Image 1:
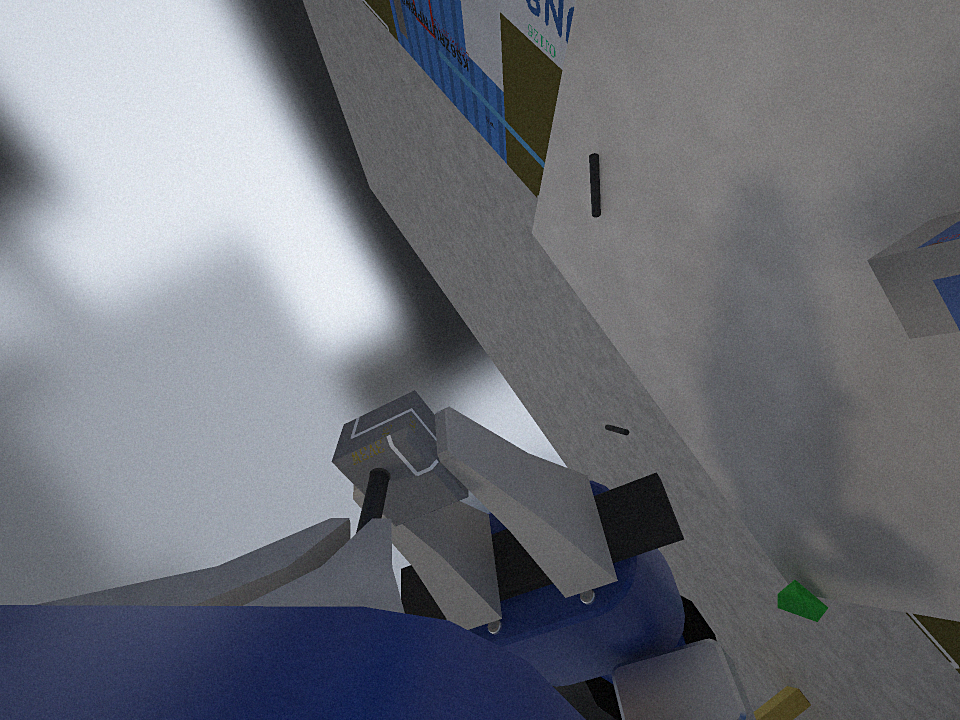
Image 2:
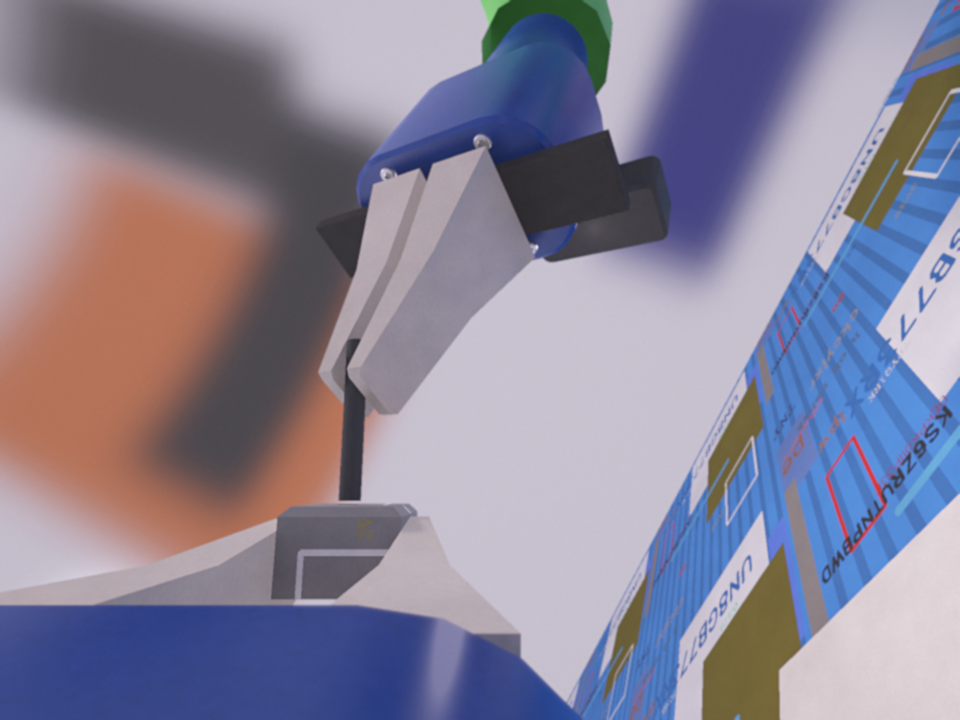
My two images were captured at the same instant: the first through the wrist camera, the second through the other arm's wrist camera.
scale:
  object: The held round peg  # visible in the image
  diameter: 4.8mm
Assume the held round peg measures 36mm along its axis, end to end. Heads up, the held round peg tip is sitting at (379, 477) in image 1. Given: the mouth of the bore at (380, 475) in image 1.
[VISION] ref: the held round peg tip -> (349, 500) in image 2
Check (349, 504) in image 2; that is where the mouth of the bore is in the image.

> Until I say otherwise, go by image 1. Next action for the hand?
It's lined up and straight, so guide it straight in.
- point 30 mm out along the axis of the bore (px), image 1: (356, 583)
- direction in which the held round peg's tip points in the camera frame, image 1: [0.01, -0.55, 0.84]
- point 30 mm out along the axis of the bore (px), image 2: (356, 368)
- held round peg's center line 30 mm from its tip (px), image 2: (356, 365)
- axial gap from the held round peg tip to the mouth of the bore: 1 mm
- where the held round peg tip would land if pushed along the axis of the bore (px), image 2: (349, 504)
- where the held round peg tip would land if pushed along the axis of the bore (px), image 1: (379, 475)
